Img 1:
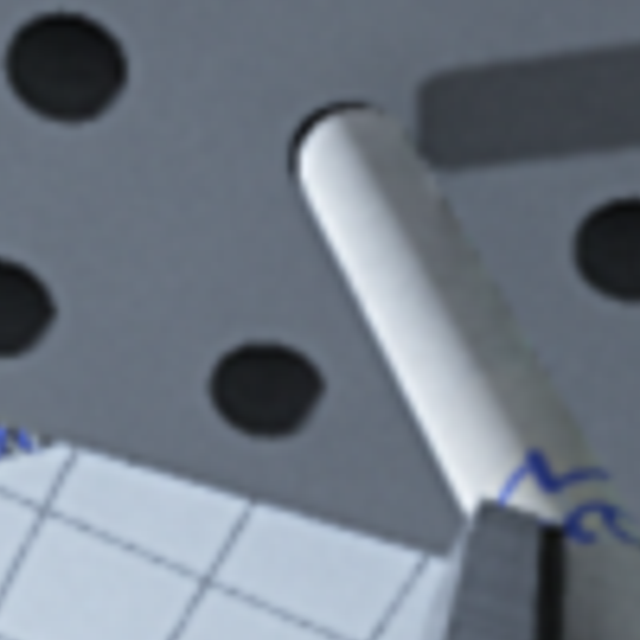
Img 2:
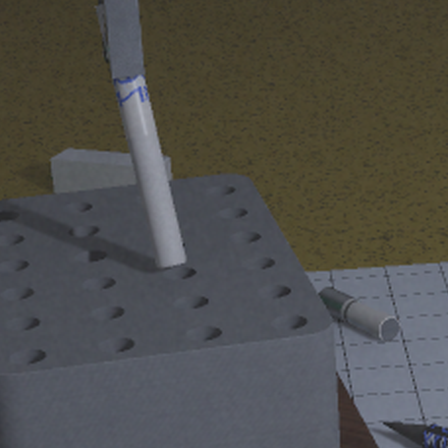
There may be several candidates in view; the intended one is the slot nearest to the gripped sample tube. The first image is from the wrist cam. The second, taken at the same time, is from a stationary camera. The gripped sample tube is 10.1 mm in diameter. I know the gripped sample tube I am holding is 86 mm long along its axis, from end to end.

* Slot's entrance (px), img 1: (352, 158)
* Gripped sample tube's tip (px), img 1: (353, 154)
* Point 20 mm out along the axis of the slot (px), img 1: (330, 274)
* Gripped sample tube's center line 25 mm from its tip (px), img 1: (432, 300)
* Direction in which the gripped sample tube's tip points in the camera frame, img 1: [-0.32, -0.61, 0.72]
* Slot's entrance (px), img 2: (179, 273)
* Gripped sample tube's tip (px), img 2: (172, 265)
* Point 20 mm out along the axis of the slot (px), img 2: (173, 216)
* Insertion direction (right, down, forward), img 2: [0.05, 0.89, 0.46]
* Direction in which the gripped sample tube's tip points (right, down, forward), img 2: [0.22, 0.96, 0.16]
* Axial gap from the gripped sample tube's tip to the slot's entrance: 3 mm
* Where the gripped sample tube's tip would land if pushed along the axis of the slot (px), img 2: (172, 274)
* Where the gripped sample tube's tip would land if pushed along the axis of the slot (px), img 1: (356, 137)
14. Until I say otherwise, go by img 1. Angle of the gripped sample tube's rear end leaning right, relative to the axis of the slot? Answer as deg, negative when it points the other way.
20
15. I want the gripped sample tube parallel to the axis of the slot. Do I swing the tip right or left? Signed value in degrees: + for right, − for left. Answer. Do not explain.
20
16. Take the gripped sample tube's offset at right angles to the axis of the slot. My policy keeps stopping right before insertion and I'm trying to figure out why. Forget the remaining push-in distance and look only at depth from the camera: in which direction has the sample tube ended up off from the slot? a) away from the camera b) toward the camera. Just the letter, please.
b
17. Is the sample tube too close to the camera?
Yes.
